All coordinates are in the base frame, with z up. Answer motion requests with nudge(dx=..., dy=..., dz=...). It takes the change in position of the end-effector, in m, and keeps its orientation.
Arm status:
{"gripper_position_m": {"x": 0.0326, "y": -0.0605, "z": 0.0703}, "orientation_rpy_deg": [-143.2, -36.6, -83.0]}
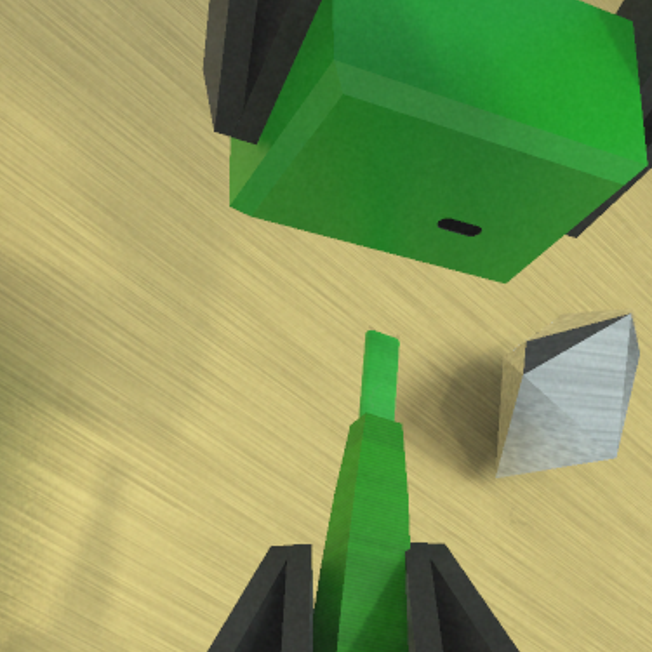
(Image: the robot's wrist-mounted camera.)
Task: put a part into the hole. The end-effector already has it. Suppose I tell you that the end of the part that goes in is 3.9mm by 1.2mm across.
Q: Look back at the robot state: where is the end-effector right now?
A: {"x": 0.0326, "y": -0.0605, "z": 0.0703}
